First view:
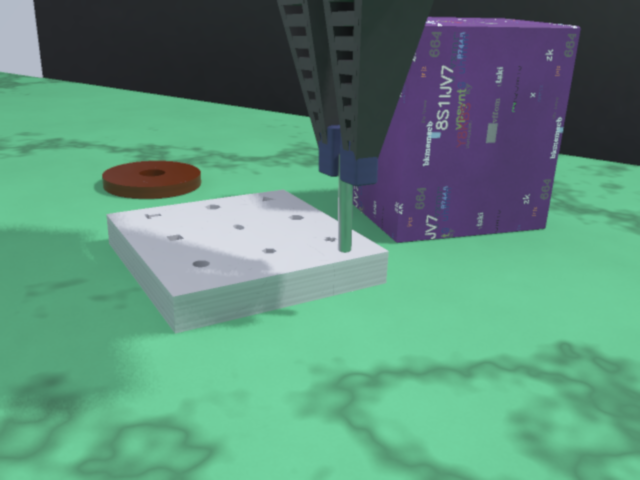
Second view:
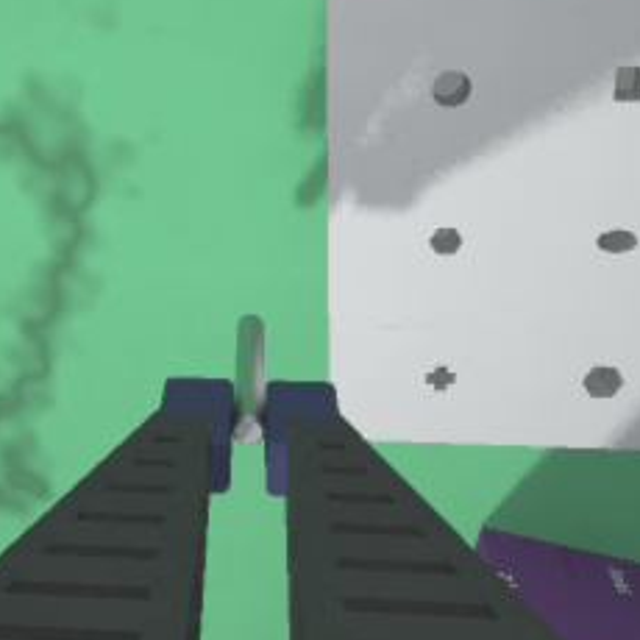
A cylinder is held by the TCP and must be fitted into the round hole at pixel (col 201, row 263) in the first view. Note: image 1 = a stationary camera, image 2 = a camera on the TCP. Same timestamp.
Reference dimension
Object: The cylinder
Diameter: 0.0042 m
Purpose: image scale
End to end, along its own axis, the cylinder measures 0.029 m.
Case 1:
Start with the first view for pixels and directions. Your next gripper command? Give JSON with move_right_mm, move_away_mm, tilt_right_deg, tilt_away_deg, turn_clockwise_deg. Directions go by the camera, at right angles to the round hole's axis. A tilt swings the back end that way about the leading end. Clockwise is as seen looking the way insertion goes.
{"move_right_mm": -43.5, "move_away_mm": 11.2, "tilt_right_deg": 2, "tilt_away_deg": -4, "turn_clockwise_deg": 0}

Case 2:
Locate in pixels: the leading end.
(344, 250)

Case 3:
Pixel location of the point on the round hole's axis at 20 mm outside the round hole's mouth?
(198, 202)

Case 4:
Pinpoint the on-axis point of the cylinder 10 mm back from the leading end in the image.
(345, 218)

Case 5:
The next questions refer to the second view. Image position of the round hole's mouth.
(451, 89)

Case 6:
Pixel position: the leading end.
(250, 325)

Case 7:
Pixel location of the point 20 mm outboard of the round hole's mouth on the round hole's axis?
(471, 121)

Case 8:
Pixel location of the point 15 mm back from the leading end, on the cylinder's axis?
(249, 374)

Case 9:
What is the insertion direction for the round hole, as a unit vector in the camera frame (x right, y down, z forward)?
[0.16, -0.33, 0.93]

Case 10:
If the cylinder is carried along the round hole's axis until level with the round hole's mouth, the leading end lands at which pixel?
(255, 300)

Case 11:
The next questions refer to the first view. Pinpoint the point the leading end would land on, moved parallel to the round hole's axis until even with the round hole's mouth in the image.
(343, 279)

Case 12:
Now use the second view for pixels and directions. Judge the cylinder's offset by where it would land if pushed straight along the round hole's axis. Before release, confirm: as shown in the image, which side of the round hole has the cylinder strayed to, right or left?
Left
